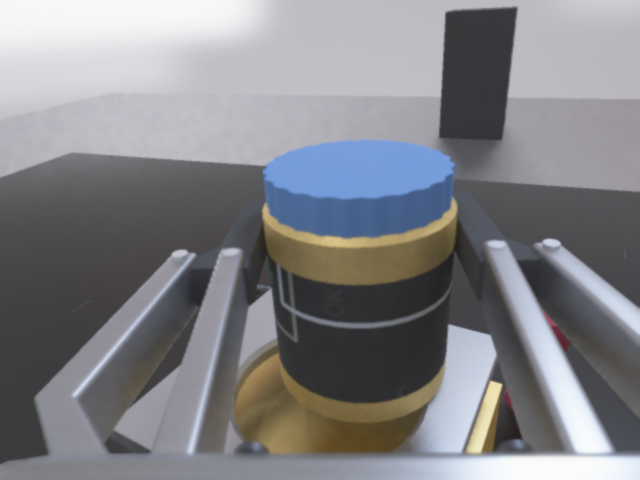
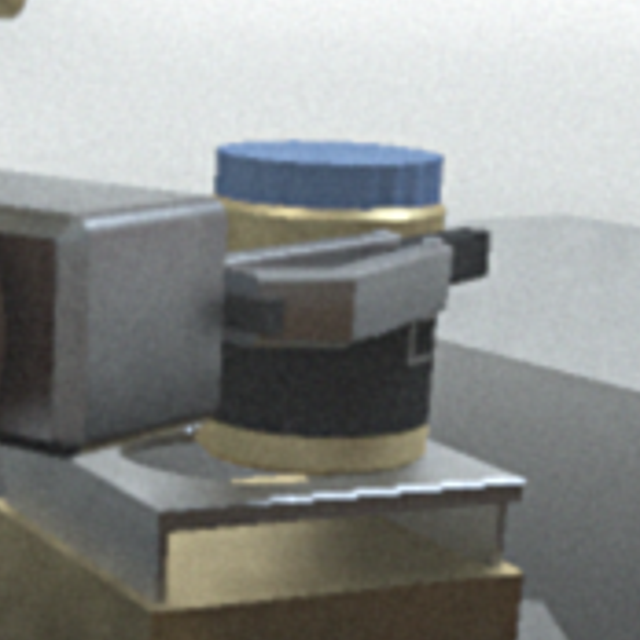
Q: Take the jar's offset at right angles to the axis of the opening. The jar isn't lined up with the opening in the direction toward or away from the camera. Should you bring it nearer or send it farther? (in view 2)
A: Nearer
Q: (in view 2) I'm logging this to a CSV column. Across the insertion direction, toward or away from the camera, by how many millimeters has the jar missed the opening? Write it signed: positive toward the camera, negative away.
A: -3
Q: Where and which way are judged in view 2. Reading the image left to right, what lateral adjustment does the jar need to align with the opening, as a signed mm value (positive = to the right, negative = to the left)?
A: -18 mm
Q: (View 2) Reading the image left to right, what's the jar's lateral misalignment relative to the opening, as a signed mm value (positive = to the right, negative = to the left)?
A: +18 mm
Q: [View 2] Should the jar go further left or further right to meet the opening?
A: left
